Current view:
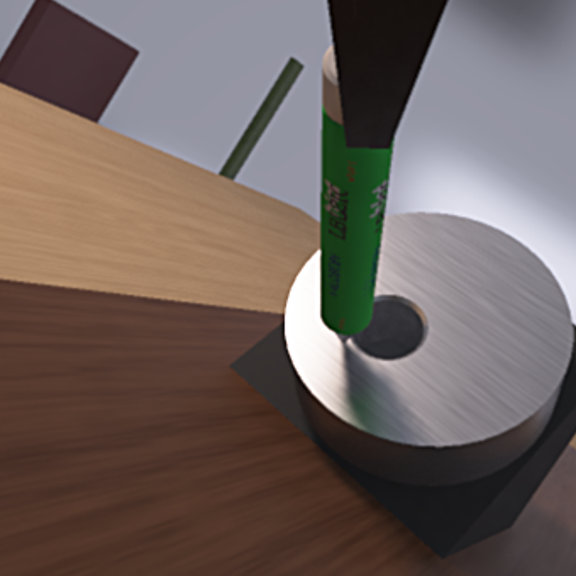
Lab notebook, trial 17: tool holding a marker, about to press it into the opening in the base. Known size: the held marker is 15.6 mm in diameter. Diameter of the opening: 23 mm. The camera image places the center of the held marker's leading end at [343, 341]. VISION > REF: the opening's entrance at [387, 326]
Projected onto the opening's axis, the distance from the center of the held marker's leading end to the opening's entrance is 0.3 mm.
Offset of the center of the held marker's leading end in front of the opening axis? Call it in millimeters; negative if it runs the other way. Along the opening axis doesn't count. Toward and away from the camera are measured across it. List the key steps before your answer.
Leading end at [343, 341], opening at [387, 326]
Gap along the axis ≈ 0.3 mm
Pushed straight in, it lands at [343, 341]
Its miss has a component of 14.1 px toward the viewer
Scale that way ≈ 2.65 px/mm
Offset = 14.1 / 2.65 = 5.3 mm
Answer: 5.3
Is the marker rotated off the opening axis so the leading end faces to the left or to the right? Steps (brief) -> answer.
Leading end at [343, 341]
50 mm back along its center line: [349, 251]
If it were straight, that would be at [336, 233]
The difference has a component of 13.0 px to the right
At about 3.84 px/mm, that's 13.0 / 3.84 = 3.4 mm
Its back end leans asin(3.4 / 50) = 4° that way, so its leading end points to the left
Answer: Left
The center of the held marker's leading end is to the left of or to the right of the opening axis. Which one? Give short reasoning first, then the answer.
Leading end at [343, 341], opening at [387, 326]
Gap along the axis ≈ 0.3 mm
Pushed straight in, it lands at [343, 341]
Its miss has a component of 44.7 px to the left
Scale that way ≈ 3.2 px/mm
Offset = 44.7 / 3.2 = 14.0 mm
Answer: Left
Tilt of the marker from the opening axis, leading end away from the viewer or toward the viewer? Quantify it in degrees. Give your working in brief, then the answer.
Leading end at [343, 341]
50 mm back along its center line: [349, 251]
If it were straight, that would be at [336, 233]
The difference has a component of 17.2 px toward the viewer
At about 2.88 px/mm, that's 17.2 / 2.88 = 6.0 mm
Its back end leans asin(6.0 / 50) = 7° that way, so its leading end points away from the viewer
Answer: 7 degrees away
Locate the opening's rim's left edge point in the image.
[351, 327]
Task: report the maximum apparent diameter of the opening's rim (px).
73
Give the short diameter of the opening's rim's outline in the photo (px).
59
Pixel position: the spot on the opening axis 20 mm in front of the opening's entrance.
[388, 287]
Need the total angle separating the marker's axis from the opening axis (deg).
8
